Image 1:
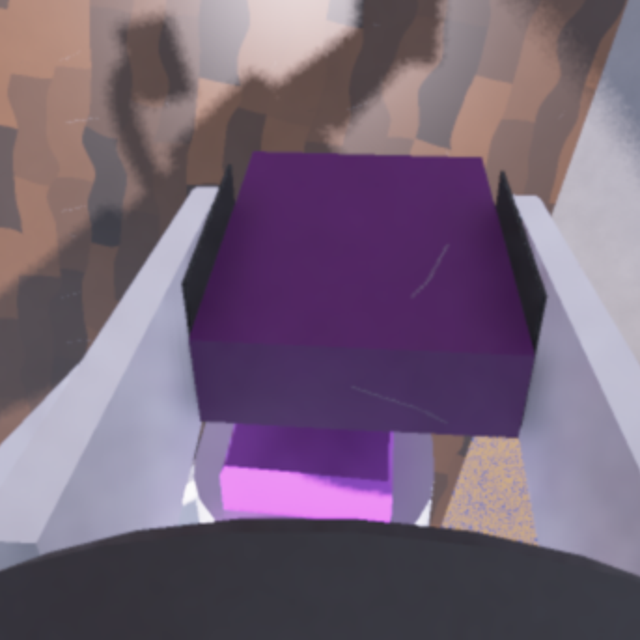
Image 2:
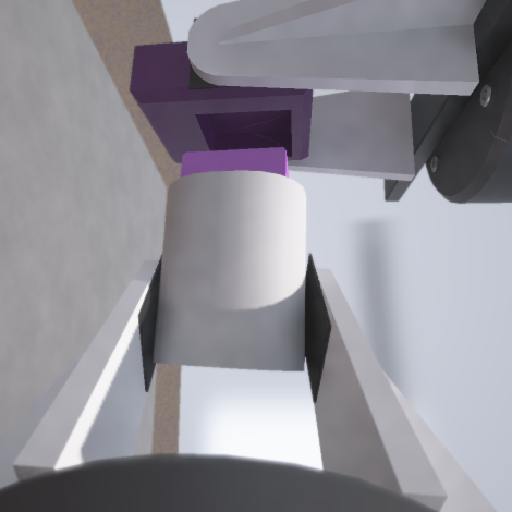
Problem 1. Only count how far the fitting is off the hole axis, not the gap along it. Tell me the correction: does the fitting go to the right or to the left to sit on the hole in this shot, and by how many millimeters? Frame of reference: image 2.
To the right, 1.3 millimeters
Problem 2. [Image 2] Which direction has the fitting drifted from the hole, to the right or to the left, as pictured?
It has drifted to the left.
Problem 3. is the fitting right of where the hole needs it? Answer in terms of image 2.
no
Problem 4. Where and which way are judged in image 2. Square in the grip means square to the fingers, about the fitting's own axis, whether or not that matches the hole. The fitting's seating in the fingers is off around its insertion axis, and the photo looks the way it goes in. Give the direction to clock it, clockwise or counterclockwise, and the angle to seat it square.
clockwise, 10°
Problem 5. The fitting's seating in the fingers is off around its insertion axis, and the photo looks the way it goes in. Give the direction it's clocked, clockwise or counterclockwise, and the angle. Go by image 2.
counterclockwise, 10°
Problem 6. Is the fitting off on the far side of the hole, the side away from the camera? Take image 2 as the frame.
No
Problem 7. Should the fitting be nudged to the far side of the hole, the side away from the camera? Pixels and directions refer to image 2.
Yes
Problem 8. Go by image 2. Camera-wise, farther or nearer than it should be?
Nearer
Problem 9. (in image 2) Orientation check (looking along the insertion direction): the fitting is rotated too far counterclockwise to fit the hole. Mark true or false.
True
